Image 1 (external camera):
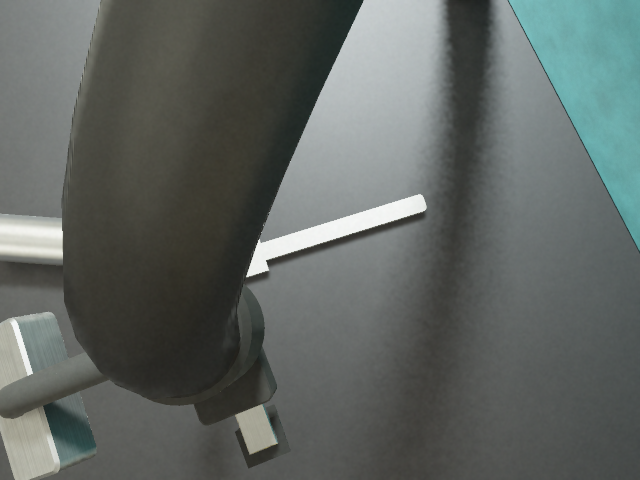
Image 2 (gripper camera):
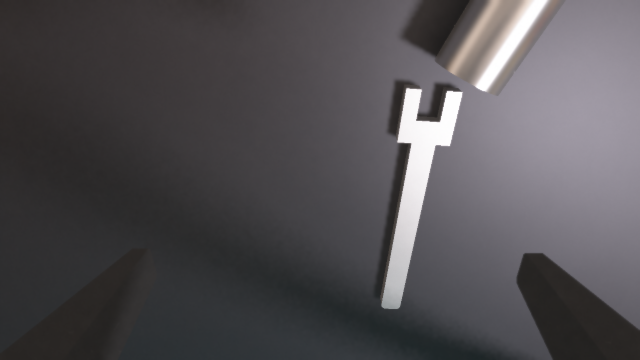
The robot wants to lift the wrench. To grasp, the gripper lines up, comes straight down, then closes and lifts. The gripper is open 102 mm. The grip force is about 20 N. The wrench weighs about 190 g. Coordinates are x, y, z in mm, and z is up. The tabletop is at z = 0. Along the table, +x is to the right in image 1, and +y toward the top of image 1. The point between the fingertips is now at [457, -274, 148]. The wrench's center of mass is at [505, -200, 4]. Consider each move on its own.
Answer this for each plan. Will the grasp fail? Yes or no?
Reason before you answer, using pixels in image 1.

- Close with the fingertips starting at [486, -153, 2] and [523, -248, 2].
Open fingertips: [293, 181] and [338, 294]
Their height above the table: 2 mm
Way in: clear.
The fingers overlap it by 6 mm from their tips.
Width at the pads: 14 mm
Once gripped, the pads press on it head-on.
Weight: about 190 g
Center of mass: [315, 236], 1 mm horizontally from the middle of where it's gripped
The pads can hold that.
Answer: No

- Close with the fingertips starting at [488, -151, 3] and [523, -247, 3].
Open fingertips: [296, 178] and [337, 293]
Their height above the table: 3 mm
Way in: clear.
The fingers overlap it by 5 mm from their tips.
Width at the pads: 14 mm
Once gripped, the pads press on it head-on.
Weight: about 190 g
Center of mass: [315, 236], 1 mm horizontally from the middle of where it's gripped
The pads can hold that.
Answer: No

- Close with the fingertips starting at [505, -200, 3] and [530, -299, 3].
Open fingertips: [316, 236] and [346, 356]
Their height above the table: 3 mm
Way in: a finger hits the wrench at [310, 236].
Answer: Yes
